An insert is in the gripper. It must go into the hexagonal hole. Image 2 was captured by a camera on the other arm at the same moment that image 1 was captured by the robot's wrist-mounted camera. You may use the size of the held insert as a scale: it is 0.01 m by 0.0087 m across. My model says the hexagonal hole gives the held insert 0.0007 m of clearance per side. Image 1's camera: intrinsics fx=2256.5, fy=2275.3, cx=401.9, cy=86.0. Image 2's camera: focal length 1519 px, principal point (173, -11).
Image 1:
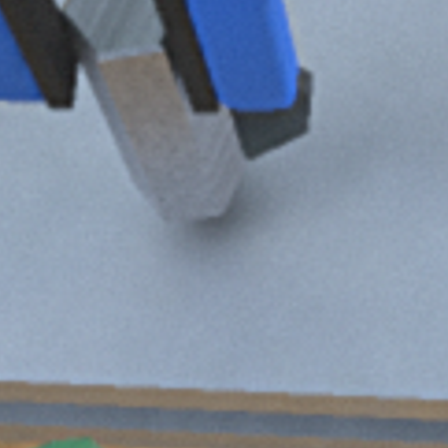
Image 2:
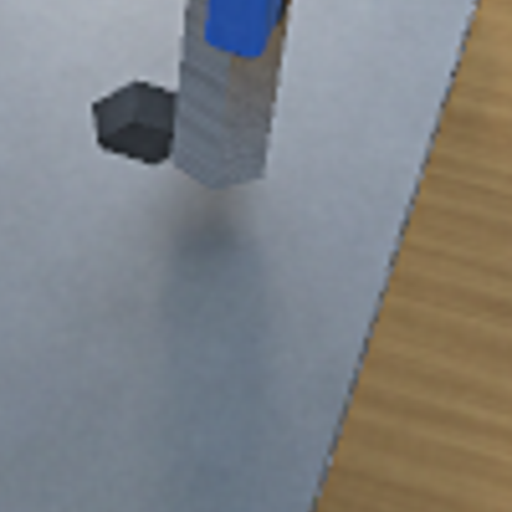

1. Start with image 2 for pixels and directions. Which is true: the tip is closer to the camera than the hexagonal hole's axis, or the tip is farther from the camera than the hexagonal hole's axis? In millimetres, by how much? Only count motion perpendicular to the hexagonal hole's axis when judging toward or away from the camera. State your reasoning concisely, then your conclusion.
Image 2: tip at (219, 153), hexagonal hole at (145, 121)
Image 1: tip at (190, 175), hexagonal hole at (256, 101)
Let g be the gap along the axis, d the offset away from image 2's camera, and s the offset to the right in image 2
s ≈ 7.5 mm
In image 2 it looks -2.5 mm out along the axis: 0.67 g + 0.74 d - 0.03 s = -2.5
In image 1 it looks -7.3 mm across the axis (right is positive): 1.0 d - 0.07 s = -7.3
Solving: g = 4.1 mm, d = -6.8 mm
Answer: closer, 6.8 mm

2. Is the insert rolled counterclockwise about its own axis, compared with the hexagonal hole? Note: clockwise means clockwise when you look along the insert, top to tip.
no
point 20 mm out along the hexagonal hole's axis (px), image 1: (227, 1)
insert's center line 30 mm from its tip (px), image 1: (132, 22)
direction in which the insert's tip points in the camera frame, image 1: [0.06, 0.41, 0.91]
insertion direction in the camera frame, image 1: [0.06, 0.41, 0.91]
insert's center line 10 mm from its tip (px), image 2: (229, 80)
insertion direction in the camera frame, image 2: [-0.06, 0.73, 0.68]
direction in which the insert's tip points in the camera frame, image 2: [-0.06, 0.73, 0.68]
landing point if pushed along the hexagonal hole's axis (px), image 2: (216, 181)
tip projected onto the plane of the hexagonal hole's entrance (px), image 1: (197, 192)
